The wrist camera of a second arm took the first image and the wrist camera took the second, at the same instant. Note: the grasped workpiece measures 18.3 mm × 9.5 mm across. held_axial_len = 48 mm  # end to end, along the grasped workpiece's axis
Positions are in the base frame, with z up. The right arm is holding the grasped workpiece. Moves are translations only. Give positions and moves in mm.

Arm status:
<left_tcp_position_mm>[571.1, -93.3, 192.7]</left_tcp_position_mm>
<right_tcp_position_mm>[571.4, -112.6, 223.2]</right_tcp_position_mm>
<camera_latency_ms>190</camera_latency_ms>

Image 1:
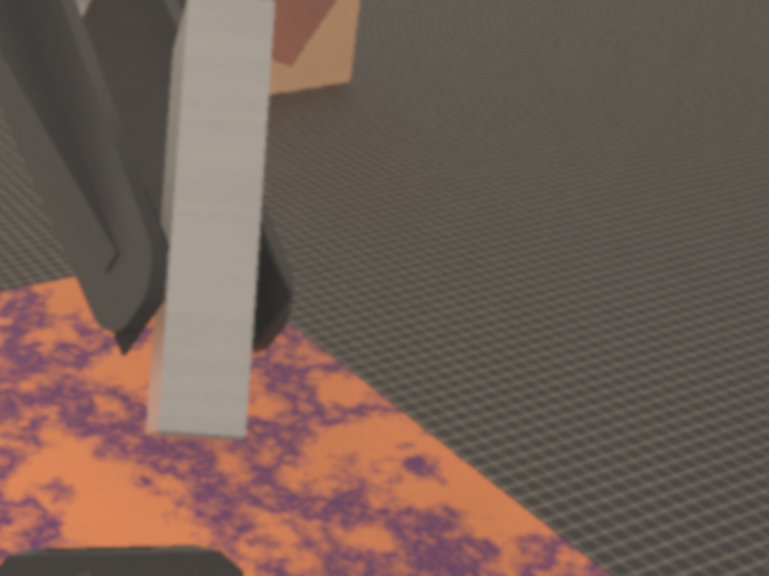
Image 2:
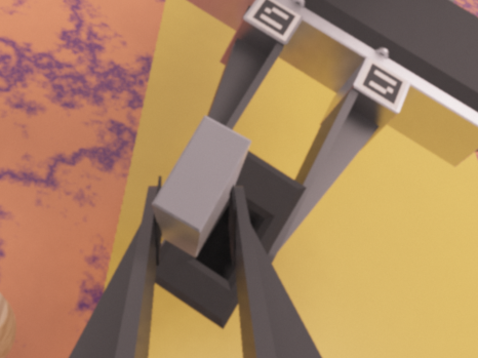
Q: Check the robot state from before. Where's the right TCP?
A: [571.4, -112.6, 223.2]

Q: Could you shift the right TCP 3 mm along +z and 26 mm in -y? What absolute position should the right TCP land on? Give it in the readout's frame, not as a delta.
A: [571.4, -138.6, 226.2]

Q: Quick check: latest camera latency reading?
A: 190 ms
